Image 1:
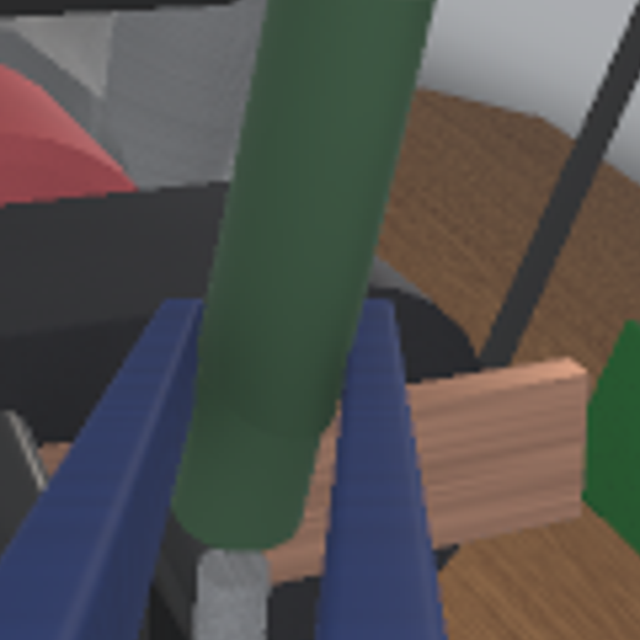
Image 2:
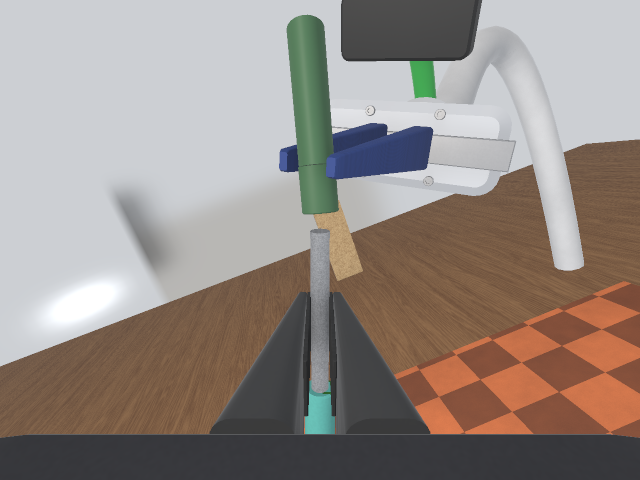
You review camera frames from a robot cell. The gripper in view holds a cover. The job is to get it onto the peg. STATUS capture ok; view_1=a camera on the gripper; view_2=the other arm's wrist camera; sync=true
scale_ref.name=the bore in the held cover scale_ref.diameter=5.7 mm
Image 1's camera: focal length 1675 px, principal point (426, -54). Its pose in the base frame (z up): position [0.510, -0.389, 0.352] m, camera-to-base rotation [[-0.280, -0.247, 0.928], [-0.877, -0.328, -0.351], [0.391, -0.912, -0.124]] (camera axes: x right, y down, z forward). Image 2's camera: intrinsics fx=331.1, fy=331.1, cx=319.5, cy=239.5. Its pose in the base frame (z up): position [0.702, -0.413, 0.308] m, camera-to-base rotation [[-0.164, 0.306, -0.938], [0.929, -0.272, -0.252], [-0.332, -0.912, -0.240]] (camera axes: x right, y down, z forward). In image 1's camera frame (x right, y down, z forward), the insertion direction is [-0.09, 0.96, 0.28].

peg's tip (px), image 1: (234, 567)
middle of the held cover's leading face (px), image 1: (236, 509)
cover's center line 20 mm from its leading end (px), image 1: (287, 277)
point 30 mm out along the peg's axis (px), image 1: (261, 197)
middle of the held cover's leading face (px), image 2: (320, 212)
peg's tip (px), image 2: (319, 230)
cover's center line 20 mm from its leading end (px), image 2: (314, 134)
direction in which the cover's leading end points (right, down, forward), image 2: [0.08, 0.99, 0.15]
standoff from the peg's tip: 5.0 mm
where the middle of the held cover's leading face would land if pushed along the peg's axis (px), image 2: (320, 230)
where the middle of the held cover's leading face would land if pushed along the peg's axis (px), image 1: (232, 567)
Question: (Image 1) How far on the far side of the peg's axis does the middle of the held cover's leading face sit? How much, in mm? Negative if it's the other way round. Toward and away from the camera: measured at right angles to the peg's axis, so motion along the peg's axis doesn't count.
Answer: -0.1
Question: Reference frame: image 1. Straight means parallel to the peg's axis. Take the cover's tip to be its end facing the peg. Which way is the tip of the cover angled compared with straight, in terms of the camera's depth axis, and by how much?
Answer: Away from the camera, 4°
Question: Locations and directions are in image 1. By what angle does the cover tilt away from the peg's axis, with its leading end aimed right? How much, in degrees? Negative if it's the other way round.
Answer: -7
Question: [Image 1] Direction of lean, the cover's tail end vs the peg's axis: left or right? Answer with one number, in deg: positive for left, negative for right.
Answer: -7
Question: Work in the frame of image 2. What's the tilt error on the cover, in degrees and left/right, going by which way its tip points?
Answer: 5° right
